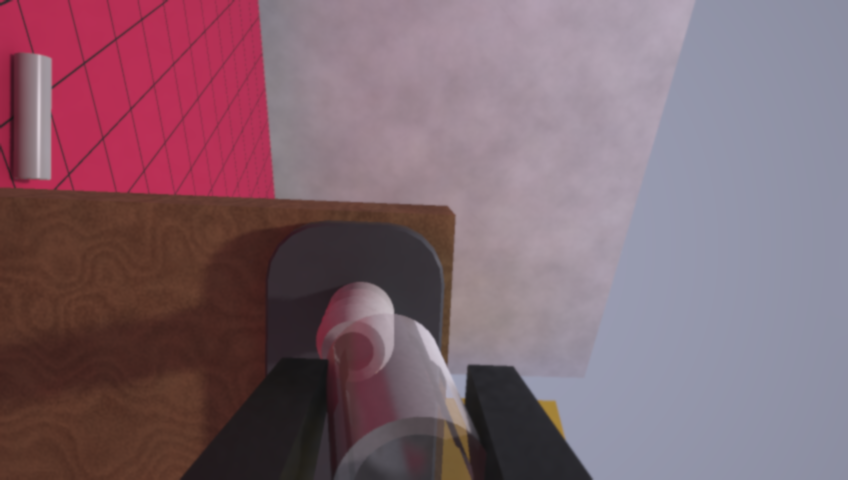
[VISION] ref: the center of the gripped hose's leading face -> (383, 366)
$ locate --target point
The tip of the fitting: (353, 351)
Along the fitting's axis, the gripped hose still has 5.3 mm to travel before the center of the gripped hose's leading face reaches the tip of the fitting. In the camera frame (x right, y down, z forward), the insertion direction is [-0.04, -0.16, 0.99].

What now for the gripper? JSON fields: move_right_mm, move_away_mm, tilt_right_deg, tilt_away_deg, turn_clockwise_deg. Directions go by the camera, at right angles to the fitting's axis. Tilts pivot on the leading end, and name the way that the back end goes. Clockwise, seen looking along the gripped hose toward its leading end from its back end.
{"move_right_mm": -5.4, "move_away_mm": -0.2, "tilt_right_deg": -8, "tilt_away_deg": -6, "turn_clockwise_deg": 0}

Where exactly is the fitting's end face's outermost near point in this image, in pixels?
(356, 321)

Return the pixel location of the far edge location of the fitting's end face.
(349, 381)

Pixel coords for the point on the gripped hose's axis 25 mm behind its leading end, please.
(405, 455)

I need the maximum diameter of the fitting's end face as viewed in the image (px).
64 px

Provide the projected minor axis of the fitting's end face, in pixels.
61 px

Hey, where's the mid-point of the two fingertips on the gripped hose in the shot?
(397, 382)

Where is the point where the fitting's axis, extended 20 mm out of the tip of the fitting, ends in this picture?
(344, 397)

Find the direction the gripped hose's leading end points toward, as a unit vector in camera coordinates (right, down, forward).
[-0.17, -0.27, 0.95]

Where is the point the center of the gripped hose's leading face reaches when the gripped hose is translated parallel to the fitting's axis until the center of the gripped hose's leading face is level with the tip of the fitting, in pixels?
(383, 355)

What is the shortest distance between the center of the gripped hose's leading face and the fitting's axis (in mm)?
5.4 mm
